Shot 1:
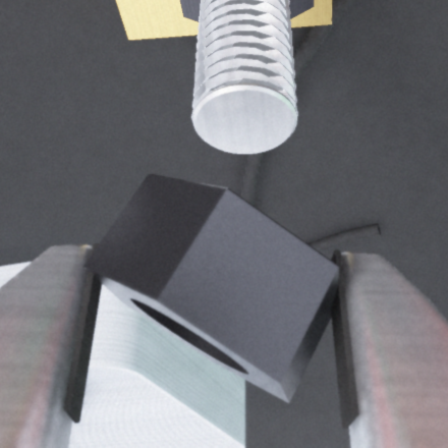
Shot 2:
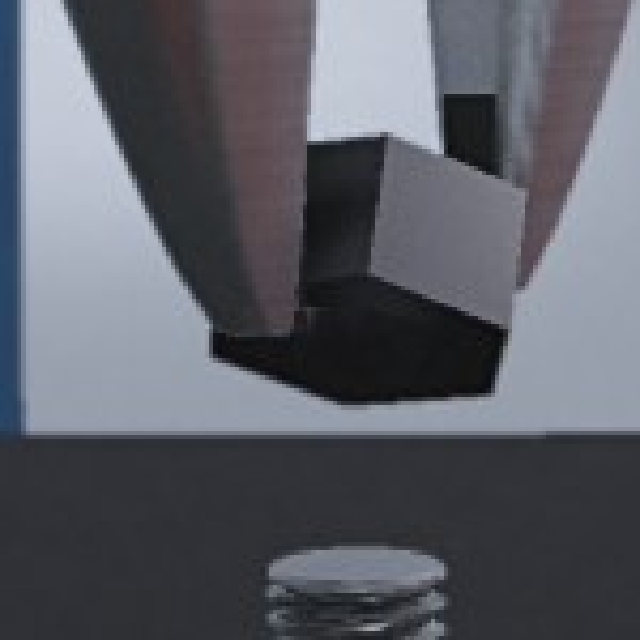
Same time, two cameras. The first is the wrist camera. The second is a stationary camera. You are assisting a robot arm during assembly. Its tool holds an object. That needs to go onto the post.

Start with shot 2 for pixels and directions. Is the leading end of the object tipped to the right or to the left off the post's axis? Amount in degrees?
7° left
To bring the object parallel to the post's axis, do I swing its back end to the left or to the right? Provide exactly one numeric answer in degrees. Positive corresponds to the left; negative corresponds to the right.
7
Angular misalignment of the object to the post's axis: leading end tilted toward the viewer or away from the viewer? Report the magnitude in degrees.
31° toward
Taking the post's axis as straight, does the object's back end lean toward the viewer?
no
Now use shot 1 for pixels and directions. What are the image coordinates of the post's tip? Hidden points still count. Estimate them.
(245, 123)
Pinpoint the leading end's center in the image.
(245, 239)
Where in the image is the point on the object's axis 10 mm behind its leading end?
(213, 294)
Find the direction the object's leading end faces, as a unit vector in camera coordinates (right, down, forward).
[0.50, -0.77, 0.39]
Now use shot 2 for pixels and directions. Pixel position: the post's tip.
(356, 564)
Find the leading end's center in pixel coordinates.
(356, 345)
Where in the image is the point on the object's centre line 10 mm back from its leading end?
(367, 263)
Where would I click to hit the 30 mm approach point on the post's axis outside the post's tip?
(356, 291)
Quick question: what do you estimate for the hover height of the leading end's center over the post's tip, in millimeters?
24.0
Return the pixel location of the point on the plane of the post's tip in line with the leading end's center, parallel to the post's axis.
(356, 564)
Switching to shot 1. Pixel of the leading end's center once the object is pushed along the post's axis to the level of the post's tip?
(245, 124)
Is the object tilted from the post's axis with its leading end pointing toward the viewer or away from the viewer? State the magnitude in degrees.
12° toward
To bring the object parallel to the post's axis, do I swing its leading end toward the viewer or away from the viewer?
away
